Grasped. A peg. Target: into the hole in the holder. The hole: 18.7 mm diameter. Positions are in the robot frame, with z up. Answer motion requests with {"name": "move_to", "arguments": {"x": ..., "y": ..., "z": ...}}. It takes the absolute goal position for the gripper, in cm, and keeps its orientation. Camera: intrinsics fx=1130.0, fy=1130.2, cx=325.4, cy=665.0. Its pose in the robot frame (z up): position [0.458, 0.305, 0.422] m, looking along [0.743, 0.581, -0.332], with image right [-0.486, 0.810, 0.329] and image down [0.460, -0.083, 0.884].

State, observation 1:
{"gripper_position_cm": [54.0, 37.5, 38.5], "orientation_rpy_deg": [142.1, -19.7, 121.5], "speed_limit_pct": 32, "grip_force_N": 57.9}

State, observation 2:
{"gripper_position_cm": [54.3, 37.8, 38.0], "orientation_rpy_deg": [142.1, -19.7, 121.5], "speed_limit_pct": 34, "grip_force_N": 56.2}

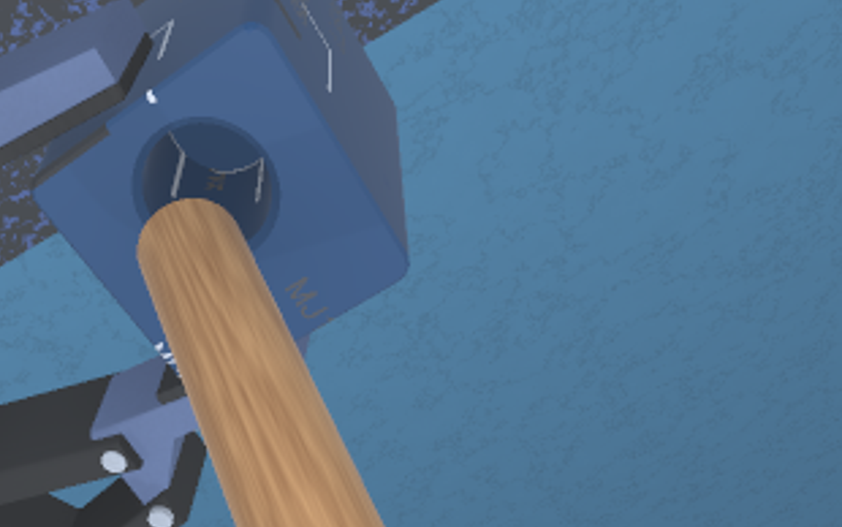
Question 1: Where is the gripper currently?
[54.3, 37.8, 38.0]
